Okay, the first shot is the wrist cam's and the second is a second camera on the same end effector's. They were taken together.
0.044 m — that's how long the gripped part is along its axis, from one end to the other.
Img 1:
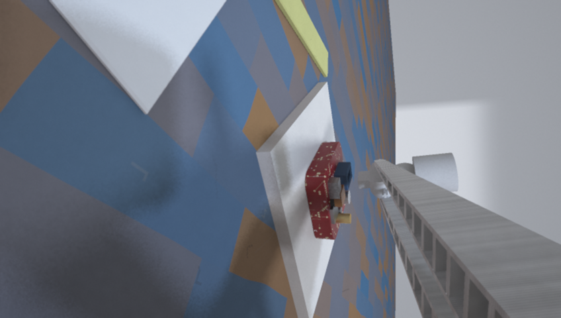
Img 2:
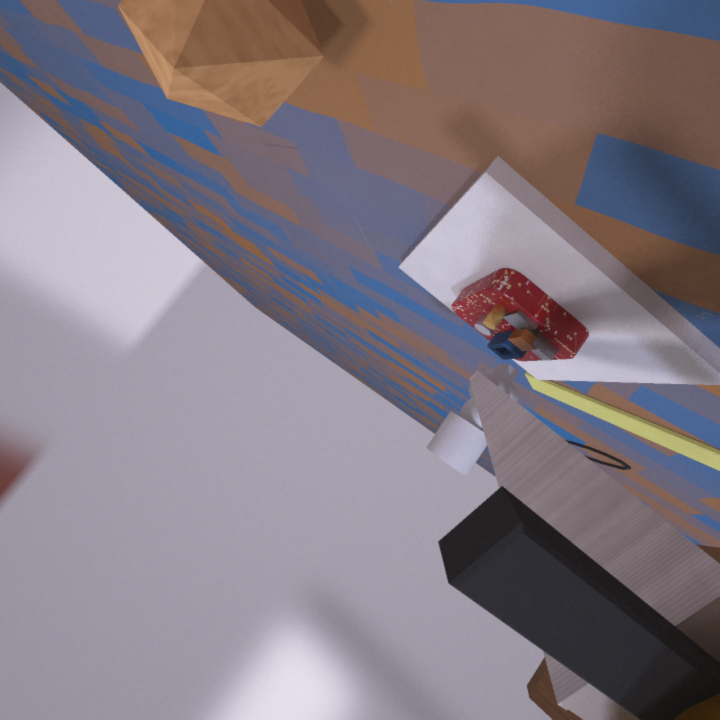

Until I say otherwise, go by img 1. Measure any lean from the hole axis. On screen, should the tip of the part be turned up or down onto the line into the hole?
up
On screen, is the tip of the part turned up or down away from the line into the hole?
down
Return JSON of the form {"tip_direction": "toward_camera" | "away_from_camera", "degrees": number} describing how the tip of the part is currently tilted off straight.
{"tip_direction": "toward_camera", "degrees": 2.2}
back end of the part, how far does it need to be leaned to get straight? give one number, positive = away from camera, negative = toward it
-2.2°
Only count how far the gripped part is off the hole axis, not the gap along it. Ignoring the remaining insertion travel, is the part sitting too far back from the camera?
No.
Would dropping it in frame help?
No
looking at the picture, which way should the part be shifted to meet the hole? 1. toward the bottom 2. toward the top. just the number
2
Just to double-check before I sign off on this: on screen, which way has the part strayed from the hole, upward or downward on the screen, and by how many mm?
Downward, 2.2 mm
